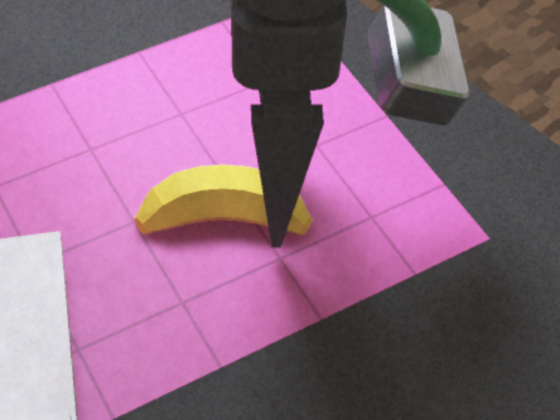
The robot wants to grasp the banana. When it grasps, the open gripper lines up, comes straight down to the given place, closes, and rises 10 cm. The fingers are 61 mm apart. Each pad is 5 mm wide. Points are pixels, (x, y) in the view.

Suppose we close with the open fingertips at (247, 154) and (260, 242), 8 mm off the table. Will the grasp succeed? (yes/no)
yes
